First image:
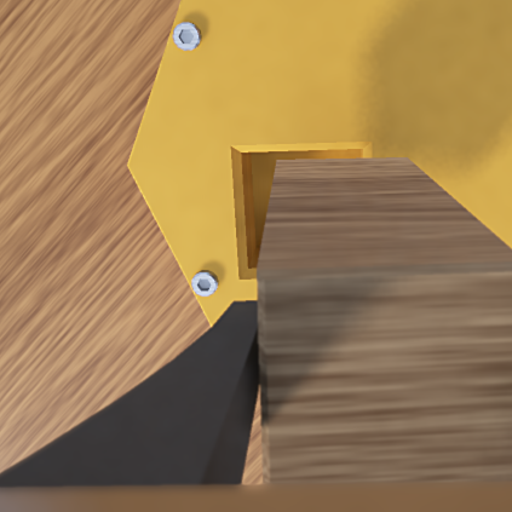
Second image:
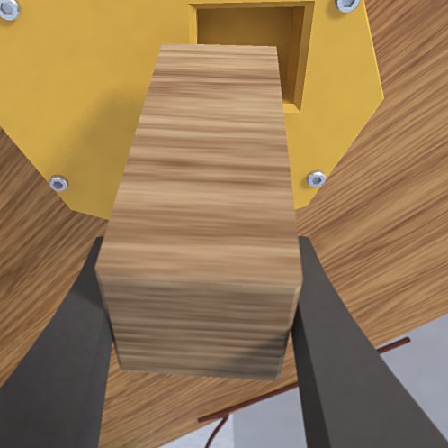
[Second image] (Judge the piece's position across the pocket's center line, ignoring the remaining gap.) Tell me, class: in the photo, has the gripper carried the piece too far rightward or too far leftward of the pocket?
It has carried it too far leftward.
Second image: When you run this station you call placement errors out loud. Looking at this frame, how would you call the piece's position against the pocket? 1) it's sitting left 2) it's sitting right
1
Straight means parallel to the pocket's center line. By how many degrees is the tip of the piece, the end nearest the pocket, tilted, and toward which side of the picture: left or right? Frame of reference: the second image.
4.0° to the right
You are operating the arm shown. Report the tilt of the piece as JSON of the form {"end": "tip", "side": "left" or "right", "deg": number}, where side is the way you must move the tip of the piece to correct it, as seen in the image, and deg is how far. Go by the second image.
{"end": "tip", "side": "left", "deg": 4.0}
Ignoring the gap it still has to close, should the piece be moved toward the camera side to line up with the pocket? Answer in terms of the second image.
Yes
